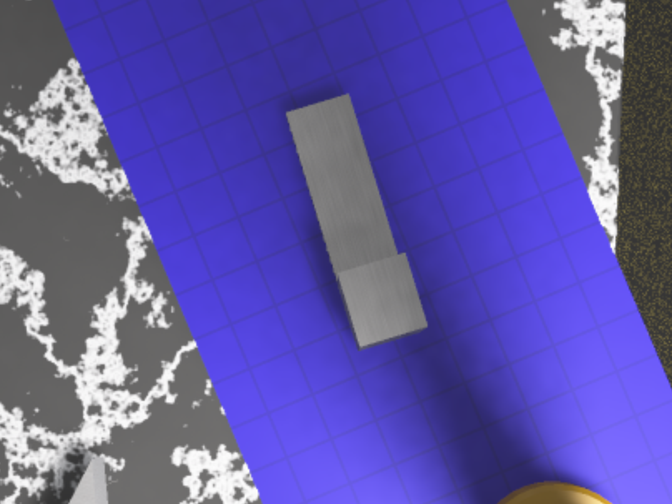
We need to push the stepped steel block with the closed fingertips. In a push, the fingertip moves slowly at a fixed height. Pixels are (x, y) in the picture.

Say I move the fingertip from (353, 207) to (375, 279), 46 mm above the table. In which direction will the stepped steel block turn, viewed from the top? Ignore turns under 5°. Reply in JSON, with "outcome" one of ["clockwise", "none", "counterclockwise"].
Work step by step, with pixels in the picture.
In the picture, it goes mostly down.
The center of mass is at (365, 258). Projected to the push's height, it's at (366, 251).
The push's line passes through the center of mass.
Pushing down, through the center of mass, slides it with almost no turn.
Answer: {"outcome": "none"}
